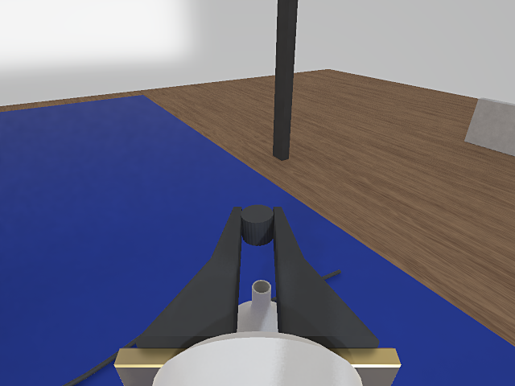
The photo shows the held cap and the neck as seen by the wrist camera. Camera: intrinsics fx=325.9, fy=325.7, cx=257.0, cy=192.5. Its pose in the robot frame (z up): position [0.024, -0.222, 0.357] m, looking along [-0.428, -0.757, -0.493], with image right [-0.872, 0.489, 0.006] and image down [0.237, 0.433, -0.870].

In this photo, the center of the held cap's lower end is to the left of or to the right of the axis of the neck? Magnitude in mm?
left, 2.2 mm

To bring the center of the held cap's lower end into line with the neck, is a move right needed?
yes

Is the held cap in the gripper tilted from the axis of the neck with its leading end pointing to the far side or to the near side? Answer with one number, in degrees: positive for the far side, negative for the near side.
+1

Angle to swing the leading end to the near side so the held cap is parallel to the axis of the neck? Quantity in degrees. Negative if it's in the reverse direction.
+1

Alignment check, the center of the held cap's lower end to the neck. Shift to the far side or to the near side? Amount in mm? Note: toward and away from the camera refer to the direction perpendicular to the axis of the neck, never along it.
far side, 2.5 mm

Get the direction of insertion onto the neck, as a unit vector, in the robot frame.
[0.00, 0.00, -1.00]

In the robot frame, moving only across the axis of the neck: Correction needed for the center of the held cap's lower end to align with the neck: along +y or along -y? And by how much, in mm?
-y, 1.1 mm

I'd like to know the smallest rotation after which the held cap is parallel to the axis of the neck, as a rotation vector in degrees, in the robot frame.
[0, -3, 0]
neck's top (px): [261, 286]
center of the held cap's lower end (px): [258, 235]
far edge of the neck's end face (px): [261, 279]
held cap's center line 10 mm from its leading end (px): [257, 219]
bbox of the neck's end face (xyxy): [251, 279, 271, 294]
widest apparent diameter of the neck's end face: 19 px
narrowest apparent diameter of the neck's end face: 14 px
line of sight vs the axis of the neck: 44°
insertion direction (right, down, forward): [-0.01, 0.87, 0.49]
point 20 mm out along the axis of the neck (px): [261, 259]
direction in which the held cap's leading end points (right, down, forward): [0.04, 0.86, 0.51]
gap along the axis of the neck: 37.9 mm
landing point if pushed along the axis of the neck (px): [257, 289]
